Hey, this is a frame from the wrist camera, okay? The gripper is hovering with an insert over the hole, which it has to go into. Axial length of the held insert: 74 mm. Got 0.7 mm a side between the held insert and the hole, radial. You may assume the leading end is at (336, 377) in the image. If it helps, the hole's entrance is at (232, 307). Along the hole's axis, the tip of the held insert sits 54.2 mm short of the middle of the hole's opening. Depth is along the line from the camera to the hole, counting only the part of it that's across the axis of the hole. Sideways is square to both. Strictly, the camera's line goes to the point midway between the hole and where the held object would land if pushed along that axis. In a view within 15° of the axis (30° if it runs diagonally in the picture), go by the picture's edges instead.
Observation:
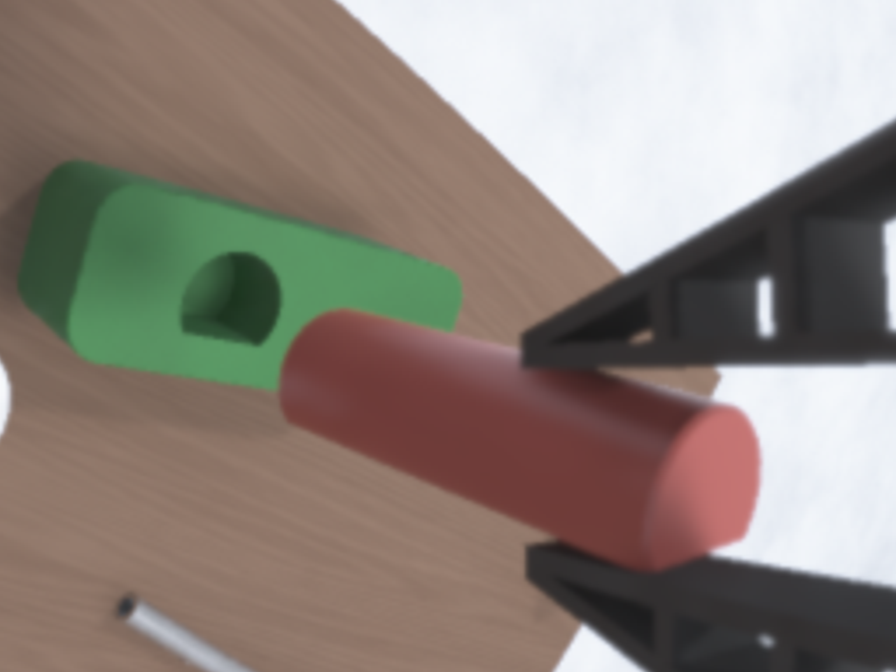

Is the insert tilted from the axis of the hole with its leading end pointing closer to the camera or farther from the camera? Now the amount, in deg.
3 degrees farther
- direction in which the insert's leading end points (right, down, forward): [-0.62, -0.19, 0.77]
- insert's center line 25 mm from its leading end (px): (433, 410)
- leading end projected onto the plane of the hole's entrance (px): (193, 293)

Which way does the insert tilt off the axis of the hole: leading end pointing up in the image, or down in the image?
down

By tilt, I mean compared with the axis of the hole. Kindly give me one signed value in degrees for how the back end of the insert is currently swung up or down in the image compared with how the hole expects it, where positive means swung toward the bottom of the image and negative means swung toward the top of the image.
-7°

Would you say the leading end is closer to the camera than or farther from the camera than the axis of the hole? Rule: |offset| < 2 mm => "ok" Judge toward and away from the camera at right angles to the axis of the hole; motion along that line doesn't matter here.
closer

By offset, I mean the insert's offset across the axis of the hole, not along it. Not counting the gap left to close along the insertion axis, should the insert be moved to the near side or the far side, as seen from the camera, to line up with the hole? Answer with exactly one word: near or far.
far
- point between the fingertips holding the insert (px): (562, 454)

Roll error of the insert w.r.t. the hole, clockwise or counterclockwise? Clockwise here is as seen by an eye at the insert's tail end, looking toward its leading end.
counterclockwise

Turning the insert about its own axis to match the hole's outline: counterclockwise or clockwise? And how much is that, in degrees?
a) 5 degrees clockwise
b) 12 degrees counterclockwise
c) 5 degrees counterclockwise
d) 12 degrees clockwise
d
